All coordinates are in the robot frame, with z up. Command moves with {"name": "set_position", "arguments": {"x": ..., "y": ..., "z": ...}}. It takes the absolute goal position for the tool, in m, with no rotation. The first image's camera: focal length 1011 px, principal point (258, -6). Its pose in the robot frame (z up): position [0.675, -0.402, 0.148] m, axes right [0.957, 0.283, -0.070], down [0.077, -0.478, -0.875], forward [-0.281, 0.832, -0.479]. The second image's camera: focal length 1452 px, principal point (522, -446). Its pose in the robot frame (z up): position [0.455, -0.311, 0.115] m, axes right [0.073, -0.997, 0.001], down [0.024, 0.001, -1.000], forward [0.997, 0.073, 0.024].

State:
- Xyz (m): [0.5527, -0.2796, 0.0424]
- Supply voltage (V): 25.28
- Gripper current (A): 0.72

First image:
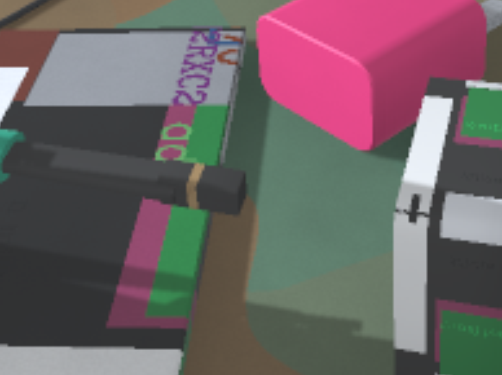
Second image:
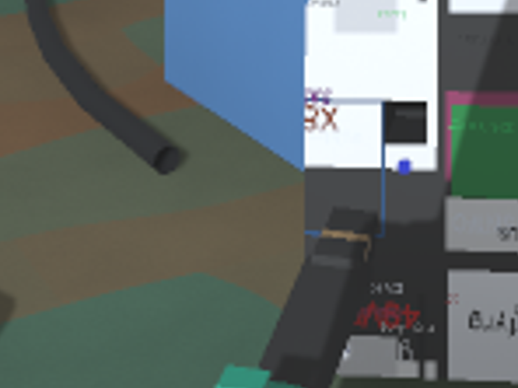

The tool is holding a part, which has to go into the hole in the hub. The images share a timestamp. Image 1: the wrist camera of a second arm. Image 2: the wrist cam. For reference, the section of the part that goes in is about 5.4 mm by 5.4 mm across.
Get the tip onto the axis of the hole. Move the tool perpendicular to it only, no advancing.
{"name": "set_position", "arguments": {"x": 0.5527, "y": -0.2811, "z": 0.0445}}
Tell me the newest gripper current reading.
0.72 A
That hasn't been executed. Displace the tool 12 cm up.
{"name": "set_position", "arguments": {"x": 0.5527, "y": -0.2796, "z": 0.1624}}
